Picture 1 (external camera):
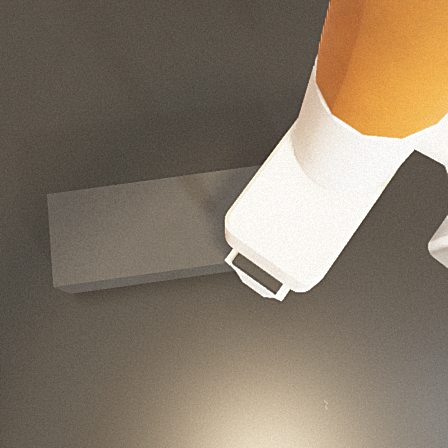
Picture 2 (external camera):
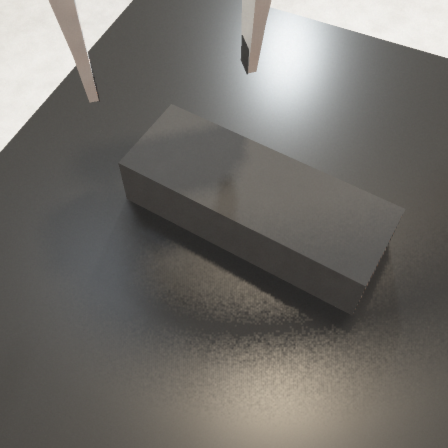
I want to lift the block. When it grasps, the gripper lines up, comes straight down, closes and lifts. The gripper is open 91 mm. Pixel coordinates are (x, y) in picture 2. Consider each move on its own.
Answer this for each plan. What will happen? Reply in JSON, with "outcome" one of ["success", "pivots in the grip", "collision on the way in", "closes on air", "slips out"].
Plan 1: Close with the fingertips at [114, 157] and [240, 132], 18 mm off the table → {"outcome": "slips out"}
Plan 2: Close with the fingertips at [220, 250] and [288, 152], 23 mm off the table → {"outcome": "success"}
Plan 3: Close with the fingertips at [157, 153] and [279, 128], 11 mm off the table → {"outcome": "collision on the way in"}
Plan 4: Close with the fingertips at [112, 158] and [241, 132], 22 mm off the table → {"outcome": "slips out"}
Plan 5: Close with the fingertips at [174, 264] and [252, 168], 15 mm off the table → {"outcome": "collision on the way in"}
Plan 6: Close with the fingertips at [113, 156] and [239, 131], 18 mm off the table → {"outcome": "slips out"}
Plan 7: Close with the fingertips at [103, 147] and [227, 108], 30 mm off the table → {"outcome": "slips out"}
